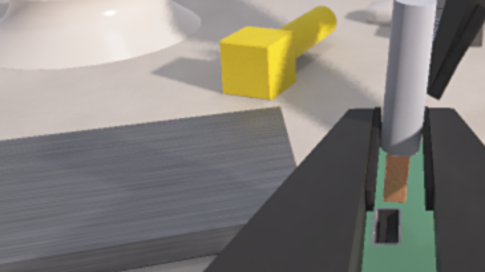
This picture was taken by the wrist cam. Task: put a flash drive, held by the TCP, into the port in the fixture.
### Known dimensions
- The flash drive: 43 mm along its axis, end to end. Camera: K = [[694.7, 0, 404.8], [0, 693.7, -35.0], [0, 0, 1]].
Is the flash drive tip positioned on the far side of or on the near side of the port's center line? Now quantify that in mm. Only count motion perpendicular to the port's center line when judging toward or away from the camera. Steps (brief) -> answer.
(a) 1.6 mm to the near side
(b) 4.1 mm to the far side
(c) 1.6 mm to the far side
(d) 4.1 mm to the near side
Tip at (394, 185), port at (386, 225)
Gap along the axis ≈ 10.3 mm
Pushed straight in, it lands at (395, 229)
Its miss has a component of 4.3 px to the near side
Scale that way ≈ 2.75 px/mm
Offset = 4.3 / 2.75 = 1.6 mm
So: a
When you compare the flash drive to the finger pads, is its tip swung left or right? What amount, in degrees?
6 degrees left
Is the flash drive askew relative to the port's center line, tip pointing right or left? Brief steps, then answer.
Tip at (394, 185)
30 mm back along its center line: (408, 52)
If it were straight, that would be at (392, 47)
The difference has a component of 15.8 px right
At about 5.09 px/mm, that's 15.8 / 5.09 = 3.1 mm
Its top leans asin(3.1 / 30) = 6° that way, so its tip points left
So: Left
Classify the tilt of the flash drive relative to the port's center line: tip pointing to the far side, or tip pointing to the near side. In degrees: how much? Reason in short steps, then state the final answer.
Tip at (394, 185)
30 mm back along its center line: (408, 52)
If it were straight, that would be at (392, 47)
The difference has a component of 3.8 px to the near side
At about 1.69 px/mm, that's 3.8 / 1.69 = 2.2 mm
Its top leans asin(2.2 / 30) = 4° that way, so its tip points to the far side
So: 4 degrees to the far side
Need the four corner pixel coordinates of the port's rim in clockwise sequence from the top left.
(376, 209), (399, 209), (398, 243), (373, 243)
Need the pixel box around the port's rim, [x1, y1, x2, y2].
[373, 209, 399, 243]
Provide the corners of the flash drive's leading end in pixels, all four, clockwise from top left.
(384, 168), (405, 169), (405, 204), (382, 202)
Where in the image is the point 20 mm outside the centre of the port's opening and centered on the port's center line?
(385, 138)
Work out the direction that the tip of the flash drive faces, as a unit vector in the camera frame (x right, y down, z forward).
[-0.09, 0.95, 0.28]
